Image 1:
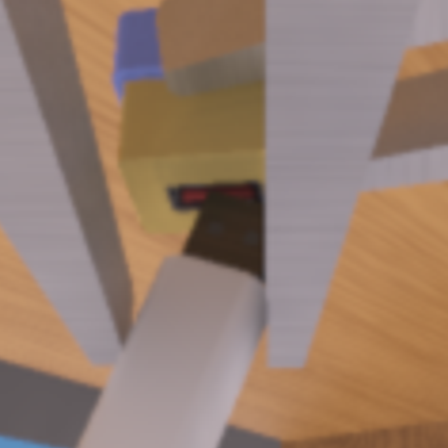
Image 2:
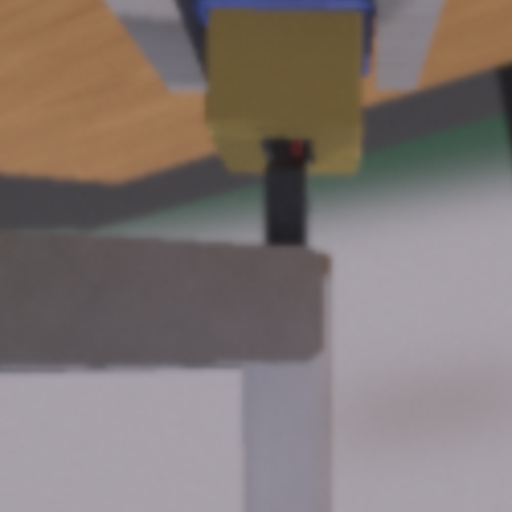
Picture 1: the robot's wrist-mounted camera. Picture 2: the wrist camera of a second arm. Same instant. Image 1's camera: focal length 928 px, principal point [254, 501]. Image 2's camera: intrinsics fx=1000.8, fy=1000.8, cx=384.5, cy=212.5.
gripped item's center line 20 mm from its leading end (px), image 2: [288, 330]
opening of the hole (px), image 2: [288, 152]
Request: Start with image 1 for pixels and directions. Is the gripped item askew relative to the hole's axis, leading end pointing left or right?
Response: right
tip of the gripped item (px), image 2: [287, 160]
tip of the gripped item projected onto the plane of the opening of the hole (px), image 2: [287, 142]
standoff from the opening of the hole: 2.1 mm
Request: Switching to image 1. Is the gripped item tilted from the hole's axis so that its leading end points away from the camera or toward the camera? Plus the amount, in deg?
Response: toward, 4°
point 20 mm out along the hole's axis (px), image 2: [286, 321]
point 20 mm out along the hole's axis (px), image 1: [211, 326]
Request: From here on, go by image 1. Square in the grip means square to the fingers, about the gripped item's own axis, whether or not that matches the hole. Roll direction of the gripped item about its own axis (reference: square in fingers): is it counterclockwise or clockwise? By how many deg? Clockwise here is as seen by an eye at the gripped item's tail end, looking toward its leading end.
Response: counterclockwise, 7°
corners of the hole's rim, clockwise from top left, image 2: [264, 139], [307, 139], [310, 163], [272, 163]
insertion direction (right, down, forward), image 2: [0.00, -0.98, 0.17]
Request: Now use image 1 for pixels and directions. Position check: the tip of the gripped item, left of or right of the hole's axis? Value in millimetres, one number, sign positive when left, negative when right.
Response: -4.8
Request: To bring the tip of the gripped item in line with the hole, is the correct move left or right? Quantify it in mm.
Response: left, 4.8 mm
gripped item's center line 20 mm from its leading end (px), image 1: [196, 334]
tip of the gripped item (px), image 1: [251, 208]
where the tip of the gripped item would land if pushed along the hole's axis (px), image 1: [251, 195]
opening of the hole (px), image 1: [216, 196]
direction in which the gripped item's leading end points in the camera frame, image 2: [0.01, -0.98, -0.17]
